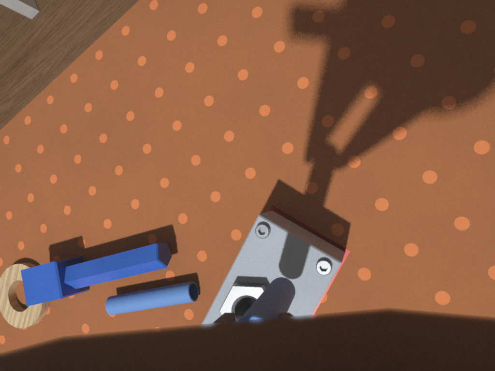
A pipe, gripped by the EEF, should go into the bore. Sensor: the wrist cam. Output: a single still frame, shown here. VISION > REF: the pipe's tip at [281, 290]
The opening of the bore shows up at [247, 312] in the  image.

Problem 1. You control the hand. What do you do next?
Tilt the pipe's rear end 5 degrees left and 3 degrees down in the image, pivoting on its tip. Move the pipe 17.2 mm left and 13.3 mm down in the image. Then slide it straight in.
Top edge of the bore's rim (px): [247, 298]
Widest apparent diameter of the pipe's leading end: 28 px
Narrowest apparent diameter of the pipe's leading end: 26 px
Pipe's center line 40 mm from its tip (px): [264, 317]
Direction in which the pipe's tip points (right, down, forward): [0.22, 0.05, 0.97]
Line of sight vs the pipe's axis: 14 degrees
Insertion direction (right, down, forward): [0.30, 0.00, 0.95]
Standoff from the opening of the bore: 7.4 mm
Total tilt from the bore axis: 6 degrees
